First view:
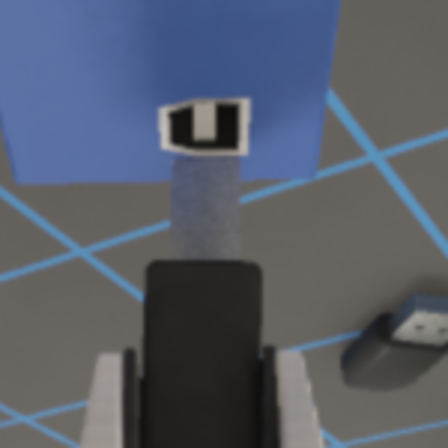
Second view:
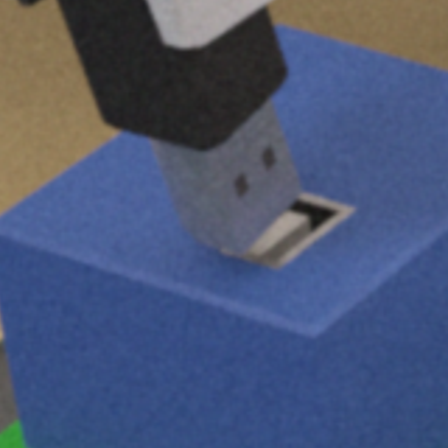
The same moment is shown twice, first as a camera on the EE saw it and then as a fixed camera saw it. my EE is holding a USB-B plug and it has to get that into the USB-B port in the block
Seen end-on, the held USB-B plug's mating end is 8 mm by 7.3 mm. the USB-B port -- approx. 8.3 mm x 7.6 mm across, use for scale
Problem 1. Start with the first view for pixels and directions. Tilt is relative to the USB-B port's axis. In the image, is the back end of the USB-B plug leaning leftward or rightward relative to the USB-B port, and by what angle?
Leftward, 2°
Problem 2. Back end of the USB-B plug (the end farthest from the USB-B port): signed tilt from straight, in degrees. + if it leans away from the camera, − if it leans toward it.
10°
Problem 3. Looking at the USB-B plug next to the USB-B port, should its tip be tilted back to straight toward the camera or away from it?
Its tip should be tilted back away from the camera.
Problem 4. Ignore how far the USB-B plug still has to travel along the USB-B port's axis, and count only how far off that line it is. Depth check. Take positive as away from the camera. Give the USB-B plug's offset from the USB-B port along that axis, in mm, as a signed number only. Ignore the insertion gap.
+4
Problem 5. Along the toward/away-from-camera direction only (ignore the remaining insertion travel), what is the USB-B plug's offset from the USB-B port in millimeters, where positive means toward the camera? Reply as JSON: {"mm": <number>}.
{"mm": -4}
